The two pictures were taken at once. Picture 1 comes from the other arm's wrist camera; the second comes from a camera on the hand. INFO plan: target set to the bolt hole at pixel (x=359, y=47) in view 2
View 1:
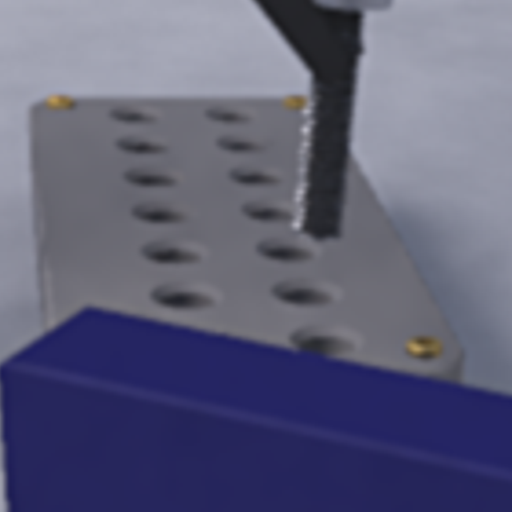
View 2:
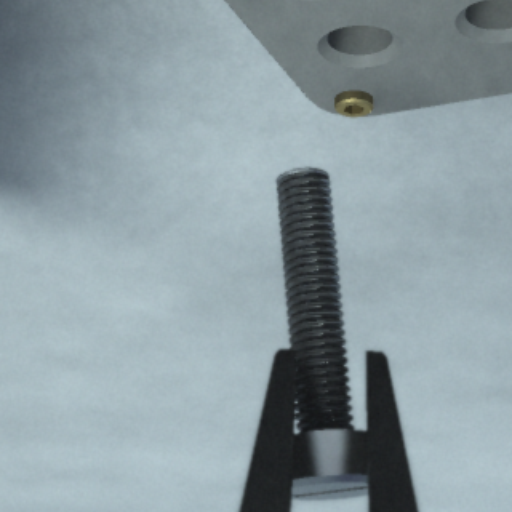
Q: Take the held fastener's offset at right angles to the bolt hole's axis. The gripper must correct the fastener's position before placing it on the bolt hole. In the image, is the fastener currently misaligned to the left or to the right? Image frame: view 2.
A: To the left

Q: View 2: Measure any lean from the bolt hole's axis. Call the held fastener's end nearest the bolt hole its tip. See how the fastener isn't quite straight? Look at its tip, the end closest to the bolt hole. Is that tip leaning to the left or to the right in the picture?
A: Left

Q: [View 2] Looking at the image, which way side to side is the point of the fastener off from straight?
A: Left

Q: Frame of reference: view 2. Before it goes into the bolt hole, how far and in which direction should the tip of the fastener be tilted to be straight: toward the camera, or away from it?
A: 4° away from the camera

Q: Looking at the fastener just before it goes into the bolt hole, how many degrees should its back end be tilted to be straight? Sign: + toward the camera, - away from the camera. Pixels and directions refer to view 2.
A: +4°

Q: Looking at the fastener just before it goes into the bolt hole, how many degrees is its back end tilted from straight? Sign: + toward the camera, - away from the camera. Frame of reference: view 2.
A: -4°
